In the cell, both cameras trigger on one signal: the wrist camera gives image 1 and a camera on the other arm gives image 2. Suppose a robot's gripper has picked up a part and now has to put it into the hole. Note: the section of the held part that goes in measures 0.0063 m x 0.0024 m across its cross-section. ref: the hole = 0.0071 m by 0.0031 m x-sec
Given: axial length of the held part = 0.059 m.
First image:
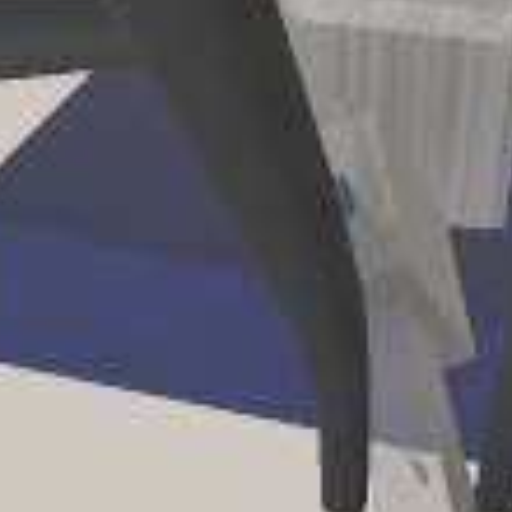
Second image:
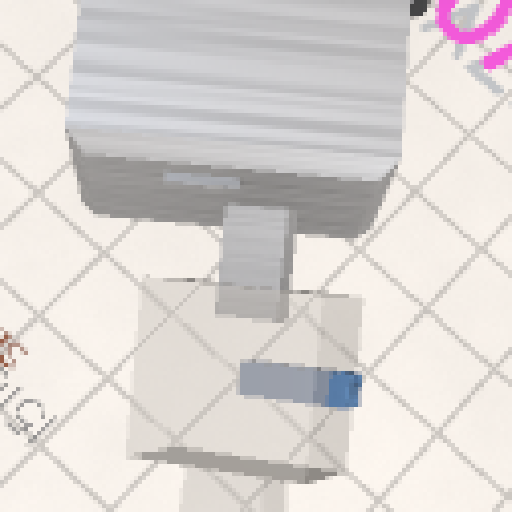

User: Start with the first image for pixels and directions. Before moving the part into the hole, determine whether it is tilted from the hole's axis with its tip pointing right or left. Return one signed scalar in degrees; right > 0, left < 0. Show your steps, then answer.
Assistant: Tip at [346, 120]
30 mm back along its center line: [401, 383]
If it were straight, that would be at [316, 384]
The difference has a component of 84.4 px right
At about 10.88 px/mm, that's 84.4 / 10.88 = 7.8 mm
Its rear end leans asin(7.8 / 30) = 15° that way, so its tip points left
Final answer: -15
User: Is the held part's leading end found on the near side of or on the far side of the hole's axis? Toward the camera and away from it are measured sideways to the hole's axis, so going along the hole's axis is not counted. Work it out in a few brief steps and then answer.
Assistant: The first image: tip at [346, 120], hole at [345, 145]
The second image: tip at [261, 206], hole at [201, 180]
Let g be the gap along the axis, d the offset away from the first image's camera, and s the offset to the right in the first image
s ≈ -0.1 mm
In the first image it looks -2.3 mm out along the axis: 0.77 g + 0.64 d = -2.3
In the second image it looks 5.8 mm across the axis (right is positive): -1.0 d - 0.06 s = 5.8
Solving: g = 1.8 mm, d = -5.8 mm
Final answer: near side
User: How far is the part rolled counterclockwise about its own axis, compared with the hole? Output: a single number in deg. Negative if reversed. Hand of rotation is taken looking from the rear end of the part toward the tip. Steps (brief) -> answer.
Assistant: Across its tip, its midline runs from [335, 125] to [357, 115]
Matched to the hole, that would run from [334, 121] to [358, 119]
So it's rolled about 25° counterclockwise
Final answer: 25
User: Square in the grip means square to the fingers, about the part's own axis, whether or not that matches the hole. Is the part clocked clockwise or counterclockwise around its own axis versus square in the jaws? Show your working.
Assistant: Across its tip, its midline runs from [335, 125] to [357, 115]
Square in the fingers, that would run from [334, 121] to [358, 119]
So it's rolled about 25° counterclockwise
Final answer: counterclockwise
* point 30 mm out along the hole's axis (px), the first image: [316, 401]
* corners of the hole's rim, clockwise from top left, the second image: [163, 172], [240, 179], [239, 189], [164, 182]
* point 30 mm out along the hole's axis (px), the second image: [170, 500]
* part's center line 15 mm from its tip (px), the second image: [246, 365]
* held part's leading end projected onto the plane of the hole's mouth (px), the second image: [263, 187]
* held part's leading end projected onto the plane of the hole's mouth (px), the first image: [348, 104]
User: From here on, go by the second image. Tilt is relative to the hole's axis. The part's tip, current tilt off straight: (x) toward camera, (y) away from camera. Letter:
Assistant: x
